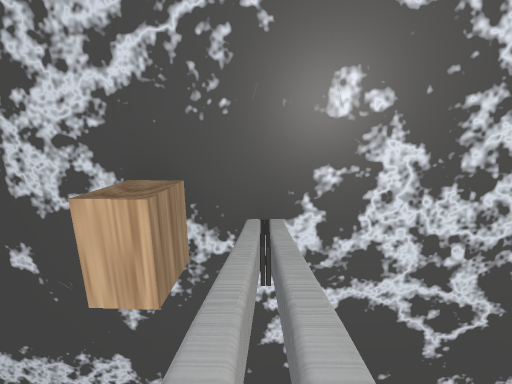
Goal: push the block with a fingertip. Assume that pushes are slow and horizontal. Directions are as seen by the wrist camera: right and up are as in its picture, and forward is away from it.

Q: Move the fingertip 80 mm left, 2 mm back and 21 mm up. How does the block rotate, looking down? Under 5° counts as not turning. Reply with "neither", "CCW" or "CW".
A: CCW

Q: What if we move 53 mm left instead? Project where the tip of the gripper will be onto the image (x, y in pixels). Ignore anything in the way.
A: (183, 234)
